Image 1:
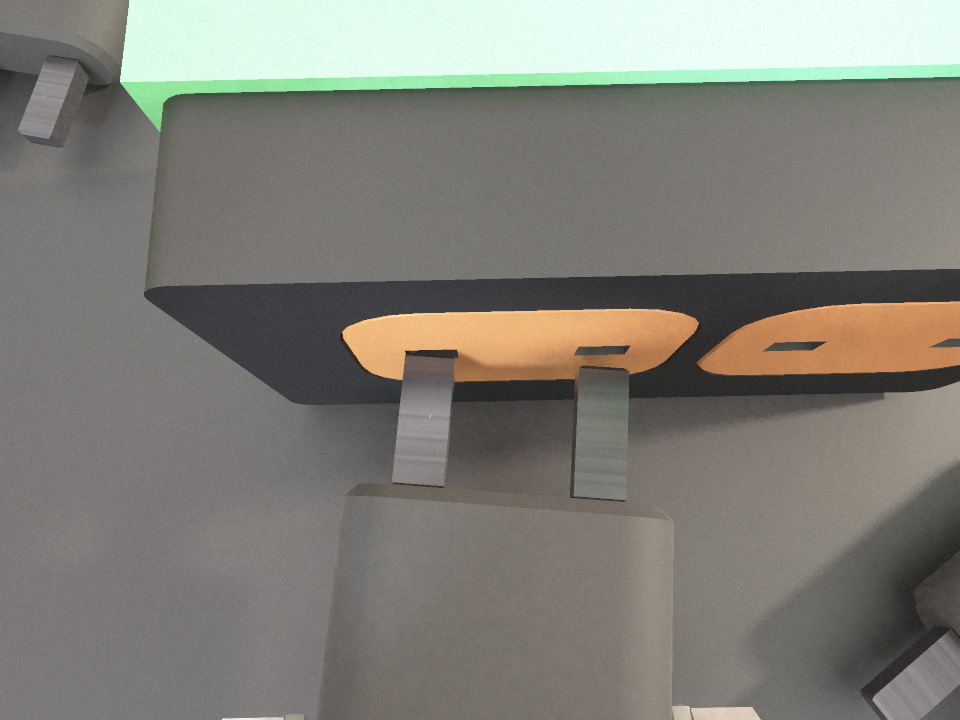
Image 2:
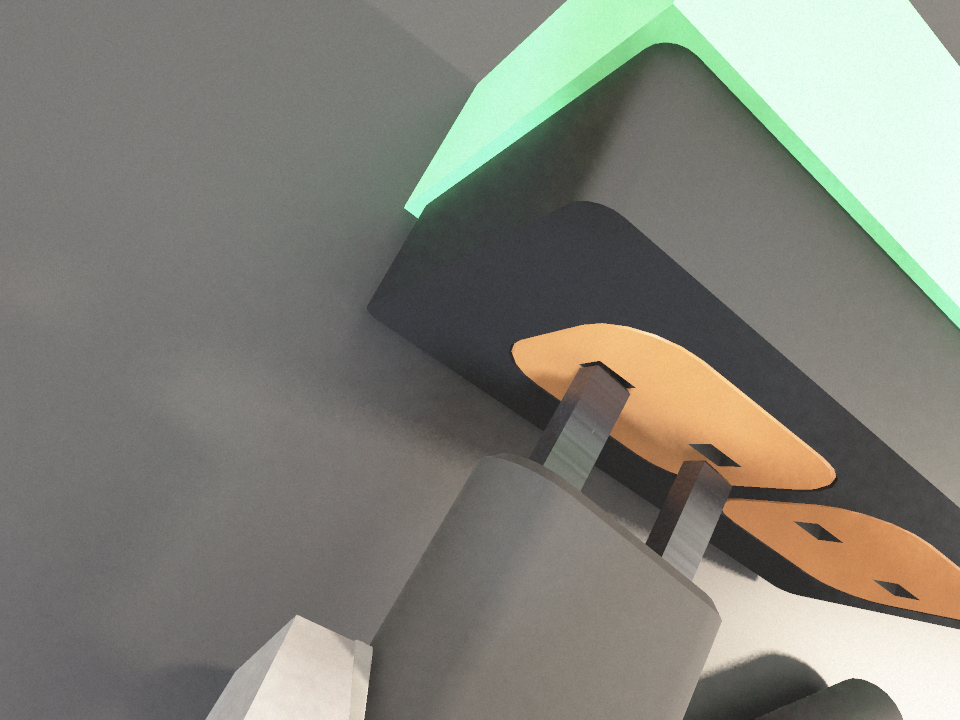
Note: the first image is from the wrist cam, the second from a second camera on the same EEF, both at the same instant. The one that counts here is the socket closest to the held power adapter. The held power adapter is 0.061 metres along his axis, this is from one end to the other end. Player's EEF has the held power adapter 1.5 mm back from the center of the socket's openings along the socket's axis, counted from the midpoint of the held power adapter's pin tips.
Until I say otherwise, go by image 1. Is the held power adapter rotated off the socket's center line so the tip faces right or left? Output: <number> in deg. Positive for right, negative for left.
+6
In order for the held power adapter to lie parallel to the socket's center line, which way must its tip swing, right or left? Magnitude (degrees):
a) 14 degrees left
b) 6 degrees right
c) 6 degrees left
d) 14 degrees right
c
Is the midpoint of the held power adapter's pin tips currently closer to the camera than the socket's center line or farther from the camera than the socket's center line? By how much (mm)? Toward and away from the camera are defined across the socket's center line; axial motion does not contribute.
closer, 0.1 mm
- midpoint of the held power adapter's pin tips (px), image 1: (516, 363)
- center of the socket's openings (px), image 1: (516, 352)
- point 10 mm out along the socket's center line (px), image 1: (519, 429)
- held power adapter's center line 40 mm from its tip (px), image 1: (494, 699)
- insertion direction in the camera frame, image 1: [-0.02, -0.97, 0.24]
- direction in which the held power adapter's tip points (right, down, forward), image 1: [0.08, -0.97, 0.24]
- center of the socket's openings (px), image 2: (663, 417)
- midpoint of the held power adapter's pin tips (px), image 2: (659, 426)
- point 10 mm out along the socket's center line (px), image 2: (638, 482)
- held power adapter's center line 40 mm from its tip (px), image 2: (521, 707)
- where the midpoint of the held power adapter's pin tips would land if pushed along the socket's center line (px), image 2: (663, 416)
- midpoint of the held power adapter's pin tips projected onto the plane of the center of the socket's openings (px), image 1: (516, 352)
